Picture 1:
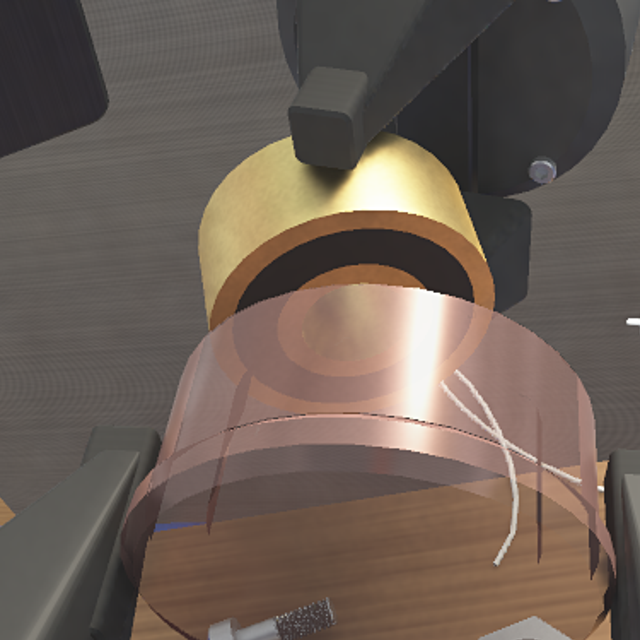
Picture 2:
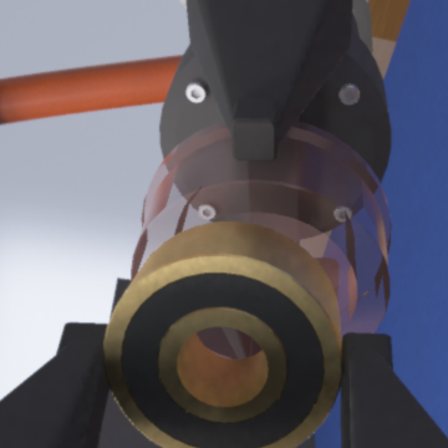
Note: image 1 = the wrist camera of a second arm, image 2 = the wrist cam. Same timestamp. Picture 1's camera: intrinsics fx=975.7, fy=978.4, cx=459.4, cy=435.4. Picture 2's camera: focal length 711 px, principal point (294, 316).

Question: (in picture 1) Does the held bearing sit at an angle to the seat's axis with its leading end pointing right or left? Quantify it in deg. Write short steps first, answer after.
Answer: Leading end at (356, 323)
10 mm back along its center line: (343, 272)
If it were straight, that would be at (364, 271)
The difference has a component of 20.7 px left
At about 7.29 px/mm, that's 20.7 / 7.29 = 2.8 mm
Its back end leans asin(2.8 / 10) = 16° that way, so its leading end points right
Final answer: 16° right

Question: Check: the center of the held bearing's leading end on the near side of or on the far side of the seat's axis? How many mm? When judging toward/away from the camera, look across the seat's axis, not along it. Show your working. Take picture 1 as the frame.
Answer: Picture 1: leading end at (356, 323), seat at (387, 431)
Picture 2: leading end at (234, 323), seat at (260, 294)
Let g be the gap along the axis, d the offset away from picture 1's camera, and s the offset to the right in picture 1
s ≈ -5.8 mm
In picture 1 it looks 13.6 mm out along the axis: 0.8 g - 0.6 d - 0.02 s = 13.6
In picture 2 it looks -4.0 mm across the axis (right is positive): 0.97 d + 0.26 s = -4.0
Solving: g = 14.9 mm, d = -2.6 mm
Final answer: 2.6 mm to the near side

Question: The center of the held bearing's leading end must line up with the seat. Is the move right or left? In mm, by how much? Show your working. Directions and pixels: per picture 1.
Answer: Leading end at (356, 323), seat at (387, 431)
Gap along the axis ≈ 14.8 mm
Pushed straight in, it lands at (343, 412)
Its miss has a component of 46.8 px left
Scale that way ≈ 8.07 px/mm
Offset = 46.8 / 8.07 = 5.8 mm
Final answer: 5.8 mm right
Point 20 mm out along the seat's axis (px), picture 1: (401, 315)
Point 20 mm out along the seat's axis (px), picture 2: (252, 365)
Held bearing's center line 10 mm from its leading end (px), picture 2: (227, 349)
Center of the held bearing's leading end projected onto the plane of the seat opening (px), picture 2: (241, 272)
